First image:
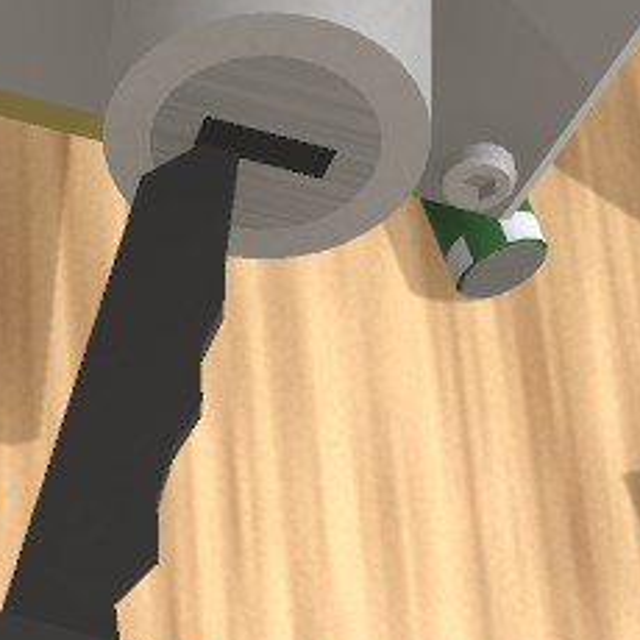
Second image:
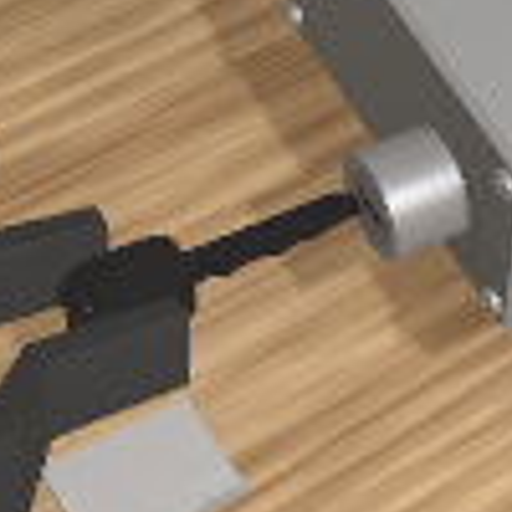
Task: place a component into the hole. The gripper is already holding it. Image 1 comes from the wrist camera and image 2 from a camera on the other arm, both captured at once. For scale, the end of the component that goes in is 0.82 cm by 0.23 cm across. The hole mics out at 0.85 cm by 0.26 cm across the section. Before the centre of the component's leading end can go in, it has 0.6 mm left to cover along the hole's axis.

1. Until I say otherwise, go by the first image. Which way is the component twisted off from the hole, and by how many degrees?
Counterclockwise, 15°
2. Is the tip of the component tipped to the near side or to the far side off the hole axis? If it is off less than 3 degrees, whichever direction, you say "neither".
near side
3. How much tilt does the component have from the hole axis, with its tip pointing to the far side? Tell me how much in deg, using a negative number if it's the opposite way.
-10
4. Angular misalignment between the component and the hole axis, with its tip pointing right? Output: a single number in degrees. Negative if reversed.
13
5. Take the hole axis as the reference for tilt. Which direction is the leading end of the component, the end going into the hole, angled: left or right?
right
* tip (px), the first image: [219, 159]
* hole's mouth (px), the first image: [264, 147]
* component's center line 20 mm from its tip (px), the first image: [126, 455]
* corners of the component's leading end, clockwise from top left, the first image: [200, 143], [239, 153], [237, 175], [199, 165]
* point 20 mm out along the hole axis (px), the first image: [250, 425]
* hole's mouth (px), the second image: [369, 208]
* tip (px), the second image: [359, 203]
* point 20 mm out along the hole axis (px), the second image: [265, 250]
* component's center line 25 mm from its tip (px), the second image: [225, 256]
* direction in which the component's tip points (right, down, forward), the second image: [0.93, -0.37, 0.02]
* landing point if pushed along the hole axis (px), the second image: [362, 202]
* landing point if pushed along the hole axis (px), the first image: [219, 151]
